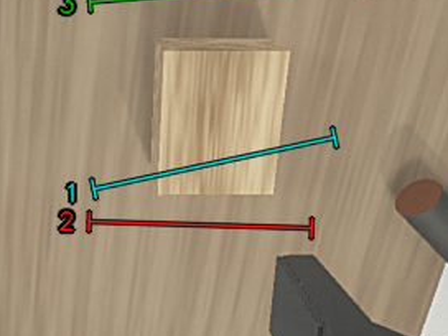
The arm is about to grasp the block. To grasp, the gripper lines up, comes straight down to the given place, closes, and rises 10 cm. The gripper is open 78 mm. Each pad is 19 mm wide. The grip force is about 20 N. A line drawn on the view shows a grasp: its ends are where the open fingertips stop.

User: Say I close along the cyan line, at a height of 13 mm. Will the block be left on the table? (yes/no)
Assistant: no
